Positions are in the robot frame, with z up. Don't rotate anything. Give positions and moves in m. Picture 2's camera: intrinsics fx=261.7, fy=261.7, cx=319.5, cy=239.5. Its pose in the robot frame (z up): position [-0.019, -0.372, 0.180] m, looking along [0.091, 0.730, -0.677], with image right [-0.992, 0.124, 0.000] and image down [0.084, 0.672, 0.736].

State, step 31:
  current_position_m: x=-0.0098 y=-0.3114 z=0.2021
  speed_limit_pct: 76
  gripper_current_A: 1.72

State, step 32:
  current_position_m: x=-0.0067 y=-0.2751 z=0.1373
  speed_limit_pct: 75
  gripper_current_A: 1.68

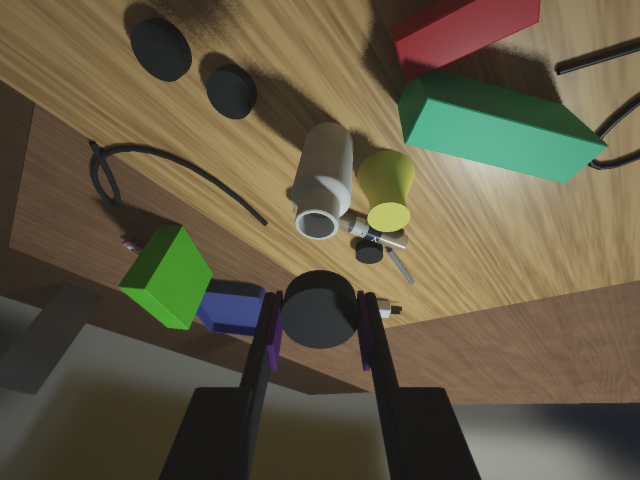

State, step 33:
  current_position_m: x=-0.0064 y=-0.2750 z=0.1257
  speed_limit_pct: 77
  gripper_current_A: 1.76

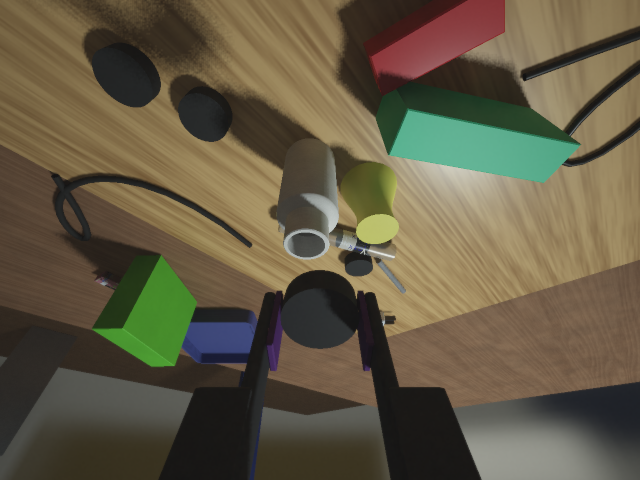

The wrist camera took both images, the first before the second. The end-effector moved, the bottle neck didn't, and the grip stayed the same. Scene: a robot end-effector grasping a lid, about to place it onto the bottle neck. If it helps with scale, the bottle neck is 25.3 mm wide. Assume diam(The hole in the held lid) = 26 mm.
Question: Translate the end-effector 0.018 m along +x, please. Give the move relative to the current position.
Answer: x=0.0180 y=0.0000 z=0.0000
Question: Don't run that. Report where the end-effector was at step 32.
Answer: x=-0.0067 y=-0.2751 z=0.1373
